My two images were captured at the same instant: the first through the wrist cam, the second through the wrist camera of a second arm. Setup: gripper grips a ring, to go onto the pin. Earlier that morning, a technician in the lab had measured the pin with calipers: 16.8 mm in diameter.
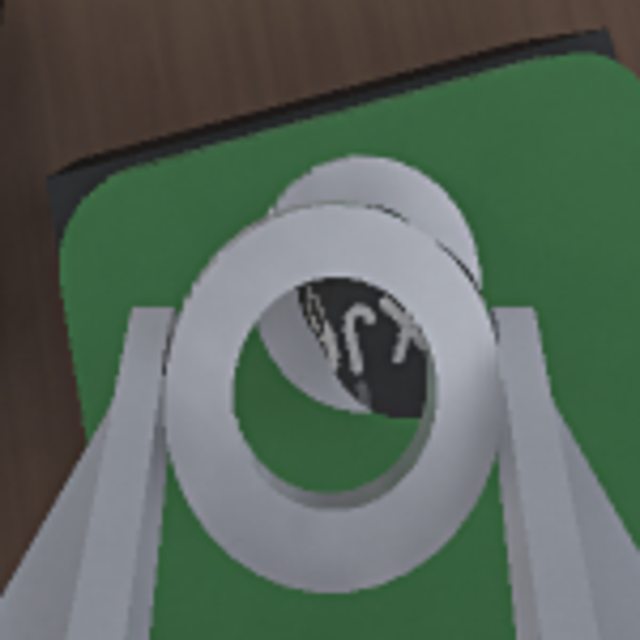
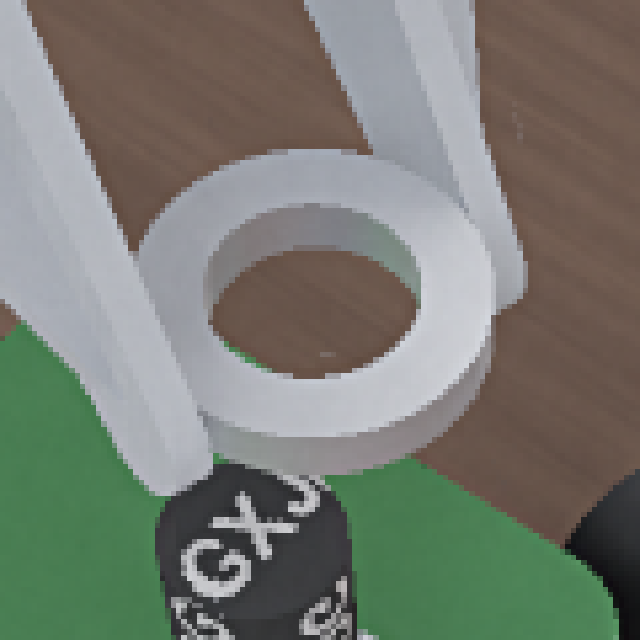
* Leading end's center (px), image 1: [330, 378]
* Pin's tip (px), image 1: [408, 328]
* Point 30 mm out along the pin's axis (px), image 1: [464, 393]
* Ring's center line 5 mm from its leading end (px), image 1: [335, 390]
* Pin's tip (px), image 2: [250, 523]
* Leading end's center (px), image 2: [316, 332]
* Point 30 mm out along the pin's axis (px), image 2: [215, 287]
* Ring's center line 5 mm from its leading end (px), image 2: [312, 290]
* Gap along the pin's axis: 16.5 mm
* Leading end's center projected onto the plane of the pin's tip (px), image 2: [328, 457]
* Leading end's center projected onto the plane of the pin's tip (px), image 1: [314, 344]
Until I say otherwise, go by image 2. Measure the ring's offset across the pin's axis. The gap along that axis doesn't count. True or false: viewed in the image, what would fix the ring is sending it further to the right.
False
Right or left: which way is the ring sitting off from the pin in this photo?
right
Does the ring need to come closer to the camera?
Yes.
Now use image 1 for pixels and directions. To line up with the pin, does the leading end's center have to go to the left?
No
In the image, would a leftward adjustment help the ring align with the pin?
No
